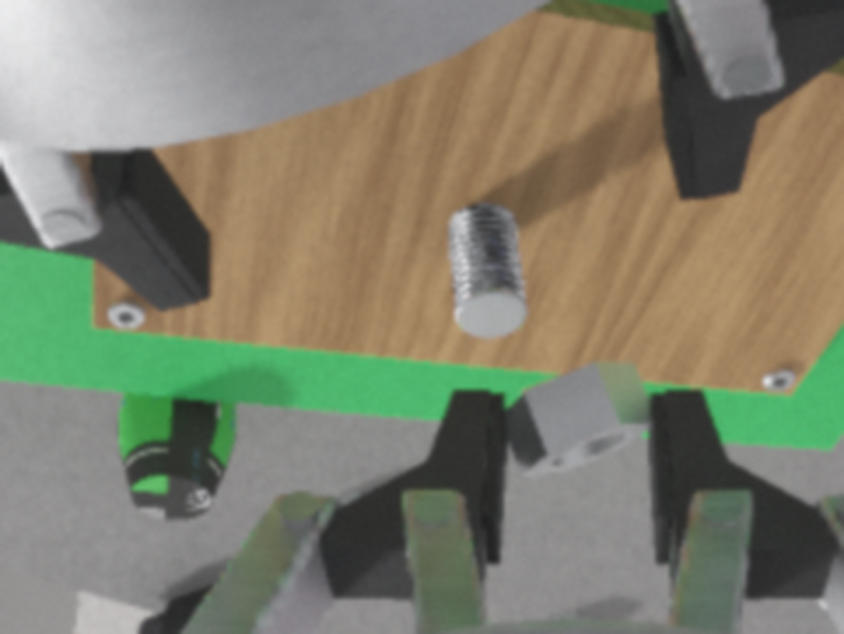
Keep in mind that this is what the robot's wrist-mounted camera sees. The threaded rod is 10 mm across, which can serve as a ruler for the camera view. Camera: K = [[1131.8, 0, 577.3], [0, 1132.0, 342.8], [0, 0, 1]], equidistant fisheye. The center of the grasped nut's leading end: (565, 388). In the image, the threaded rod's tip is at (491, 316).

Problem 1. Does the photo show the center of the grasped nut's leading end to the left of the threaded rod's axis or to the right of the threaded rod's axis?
Right
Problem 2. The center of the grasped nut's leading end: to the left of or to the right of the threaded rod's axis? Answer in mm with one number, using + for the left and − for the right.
-8.3
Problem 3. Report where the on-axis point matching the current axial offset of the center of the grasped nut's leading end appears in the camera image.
(501, 403)
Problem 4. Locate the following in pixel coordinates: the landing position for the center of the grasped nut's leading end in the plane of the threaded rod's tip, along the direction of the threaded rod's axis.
(551, 301)
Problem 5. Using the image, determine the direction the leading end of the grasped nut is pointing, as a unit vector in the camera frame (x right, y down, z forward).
[-0.36, -0.90, 0.26]
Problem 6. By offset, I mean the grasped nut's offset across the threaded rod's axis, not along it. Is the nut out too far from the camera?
No
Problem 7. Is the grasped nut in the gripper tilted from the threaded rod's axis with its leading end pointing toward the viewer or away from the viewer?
Toward
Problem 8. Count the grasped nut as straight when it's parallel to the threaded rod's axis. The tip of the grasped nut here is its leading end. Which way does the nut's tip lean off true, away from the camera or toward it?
Toward
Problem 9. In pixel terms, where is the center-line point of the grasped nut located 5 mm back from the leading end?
(580, 424)
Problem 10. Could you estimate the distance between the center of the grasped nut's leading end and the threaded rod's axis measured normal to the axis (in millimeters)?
8.4 mm
